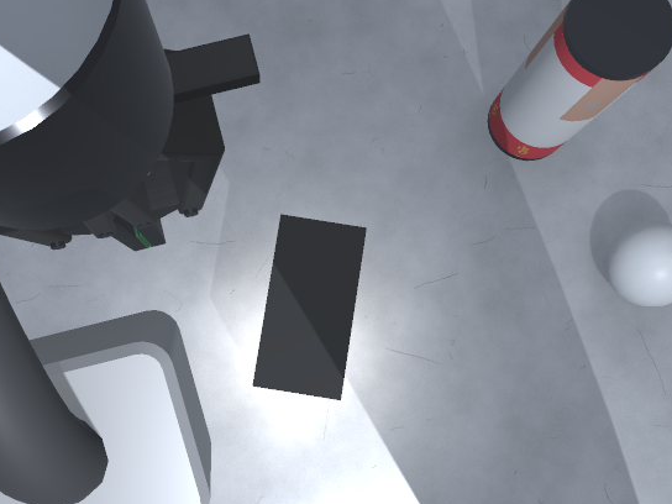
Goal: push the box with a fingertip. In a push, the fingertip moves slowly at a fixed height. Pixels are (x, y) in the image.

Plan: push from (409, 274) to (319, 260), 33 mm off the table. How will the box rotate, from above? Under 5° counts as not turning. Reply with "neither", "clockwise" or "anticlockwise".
anticlockwise
